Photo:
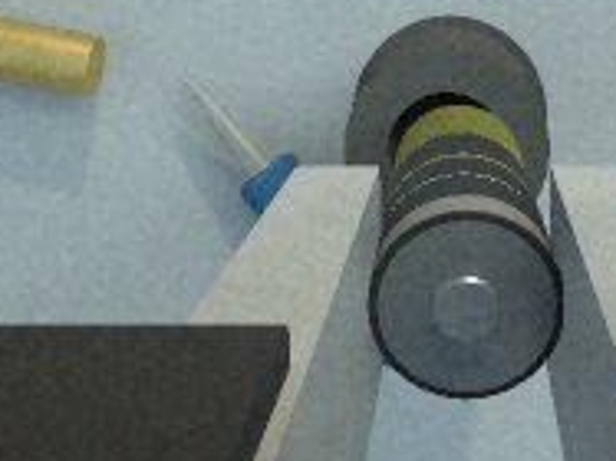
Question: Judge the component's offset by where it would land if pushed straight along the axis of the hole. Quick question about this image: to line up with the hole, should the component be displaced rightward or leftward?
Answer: It should be displaced leftward.
